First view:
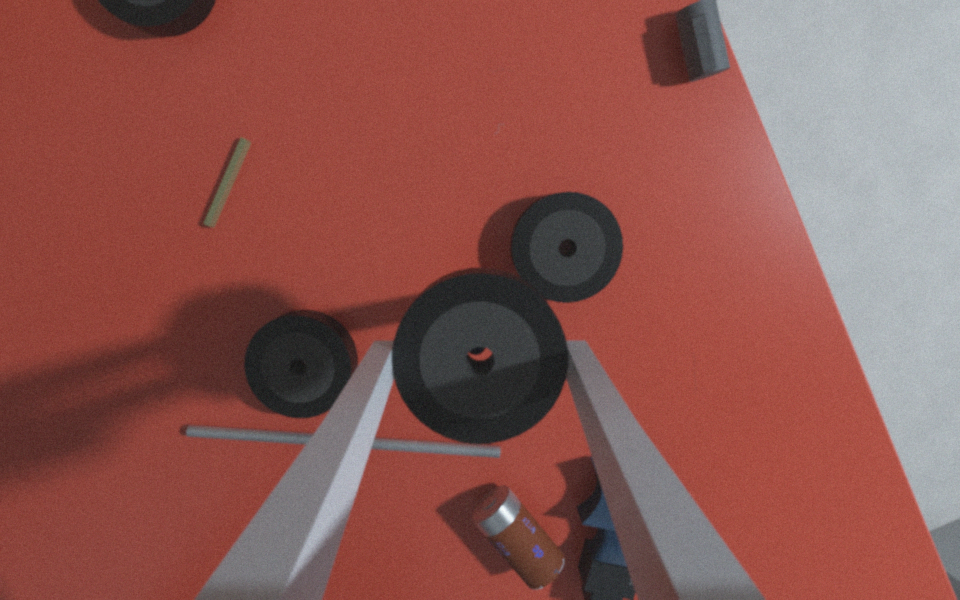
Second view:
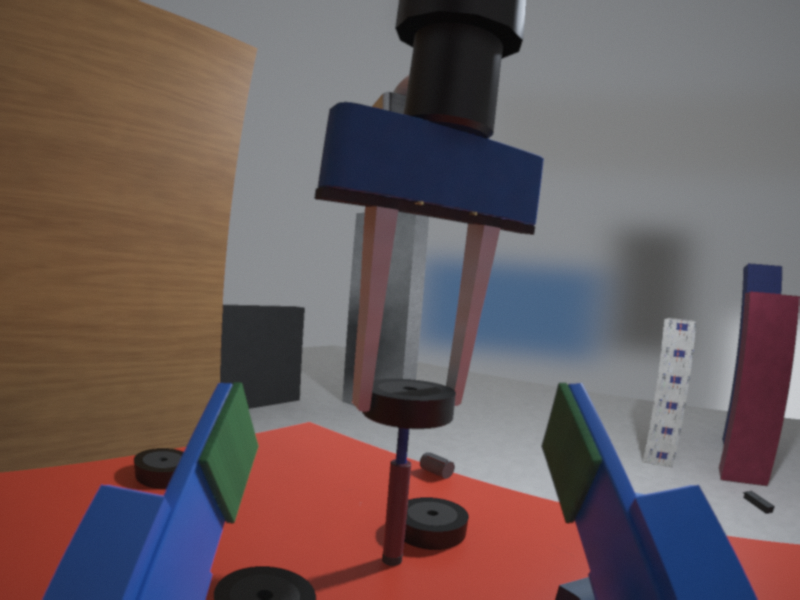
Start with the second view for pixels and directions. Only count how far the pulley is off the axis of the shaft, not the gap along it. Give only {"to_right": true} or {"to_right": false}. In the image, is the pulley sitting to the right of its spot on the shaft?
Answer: {"to_right": true}
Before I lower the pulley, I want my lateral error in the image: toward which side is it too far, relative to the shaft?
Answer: The right.
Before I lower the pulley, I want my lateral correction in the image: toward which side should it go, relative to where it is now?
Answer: The left.
